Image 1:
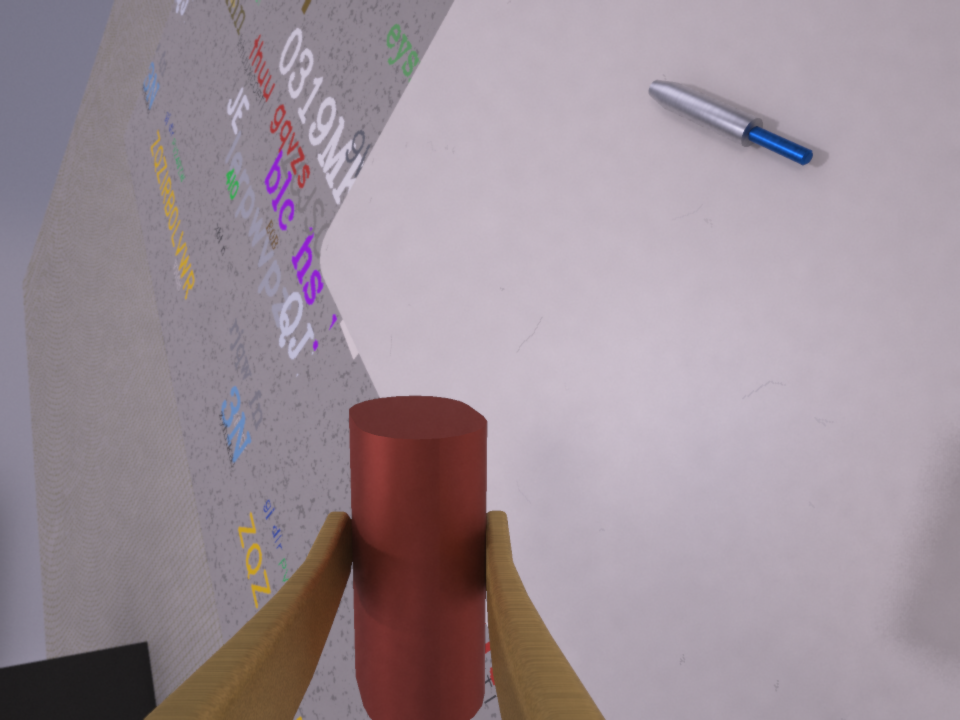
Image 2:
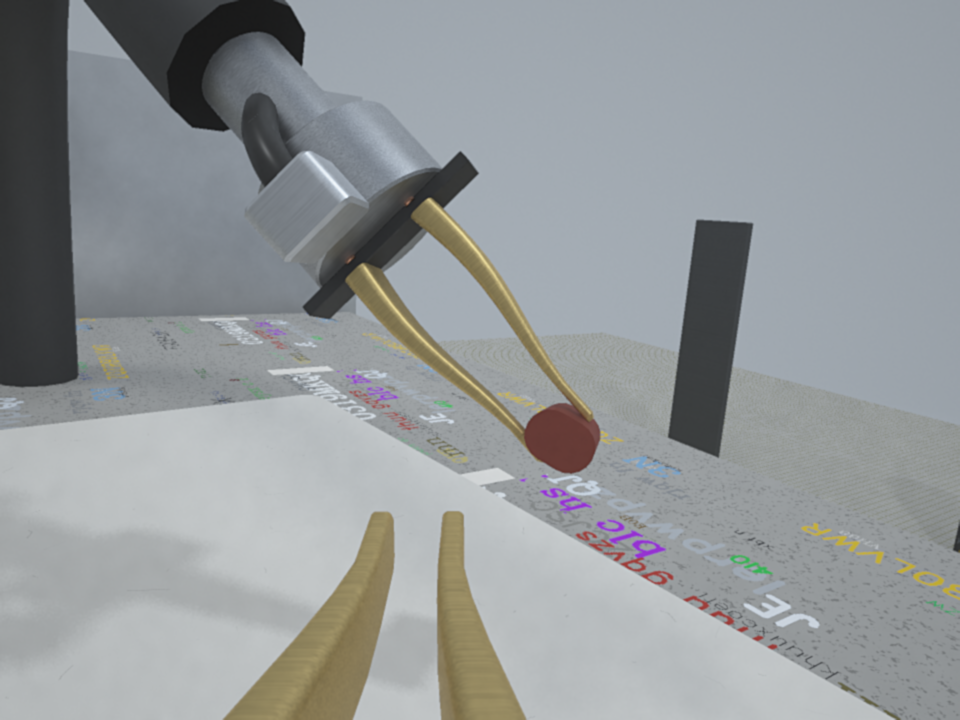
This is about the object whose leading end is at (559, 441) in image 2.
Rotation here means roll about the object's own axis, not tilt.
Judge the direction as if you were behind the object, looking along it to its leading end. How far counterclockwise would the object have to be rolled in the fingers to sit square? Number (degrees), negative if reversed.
18

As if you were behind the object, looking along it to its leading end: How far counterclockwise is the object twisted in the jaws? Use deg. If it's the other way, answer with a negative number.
-18

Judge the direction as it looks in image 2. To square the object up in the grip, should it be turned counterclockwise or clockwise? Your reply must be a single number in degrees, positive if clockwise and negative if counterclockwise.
18

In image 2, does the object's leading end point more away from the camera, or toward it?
Toward
